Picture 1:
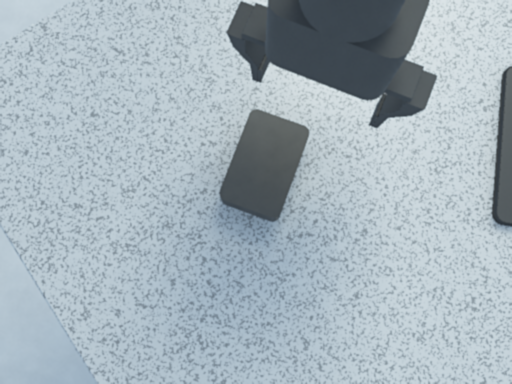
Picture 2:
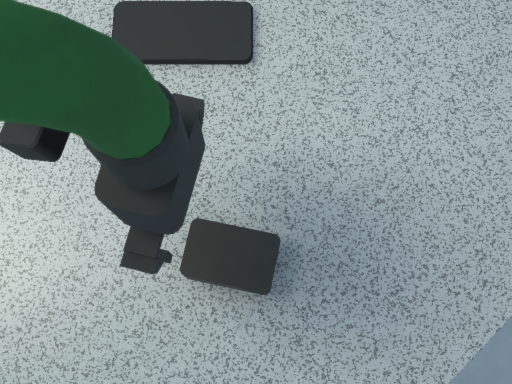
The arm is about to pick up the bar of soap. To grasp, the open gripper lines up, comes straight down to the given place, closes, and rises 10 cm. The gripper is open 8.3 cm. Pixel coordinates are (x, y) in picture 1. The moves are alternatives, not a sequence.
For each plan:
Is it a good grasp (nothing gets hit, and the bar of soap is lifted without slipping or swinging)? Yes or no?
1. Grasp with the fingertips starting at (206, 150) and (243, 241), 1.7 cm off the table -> No
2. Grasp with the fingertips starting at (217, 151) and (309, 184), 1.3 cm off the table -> Yes
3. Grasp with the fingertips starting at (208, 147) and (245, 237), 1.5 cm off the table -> No
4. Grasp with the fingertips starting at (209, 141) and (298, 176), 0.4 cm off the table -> Yes
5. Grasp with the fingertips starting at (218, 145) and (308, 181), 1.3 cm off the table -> Yes
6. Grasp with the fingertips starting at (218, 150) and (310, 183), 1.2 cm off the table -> Yes
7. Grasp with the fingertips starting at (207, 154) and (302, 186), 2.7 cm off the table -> No
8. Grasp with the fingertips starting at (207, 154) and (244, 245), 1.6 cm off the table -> No
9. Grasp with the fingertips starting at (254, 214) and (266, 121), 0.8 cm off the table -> No
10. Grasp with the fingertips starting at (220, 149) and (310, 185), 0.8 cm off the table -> Yes
